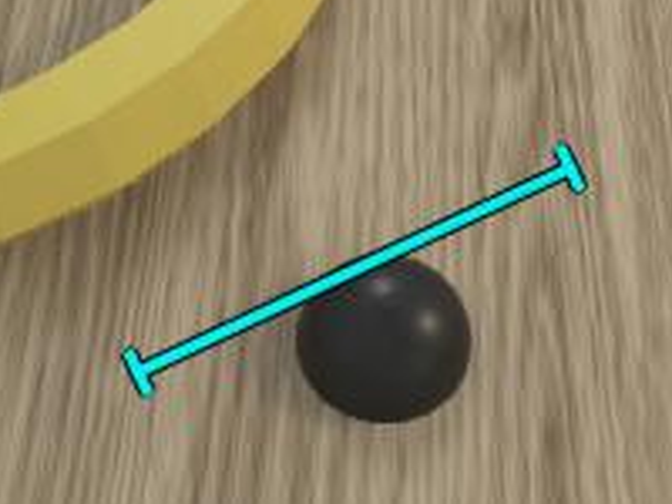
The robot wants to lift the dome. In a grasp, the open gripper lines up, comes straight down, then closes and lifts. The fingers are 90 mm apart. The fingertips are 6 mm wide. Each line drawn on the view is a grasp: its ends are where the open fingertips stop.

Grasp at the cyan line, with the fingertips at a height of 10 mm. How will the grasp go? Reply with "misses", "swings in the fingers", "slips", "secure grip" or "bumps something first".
slips
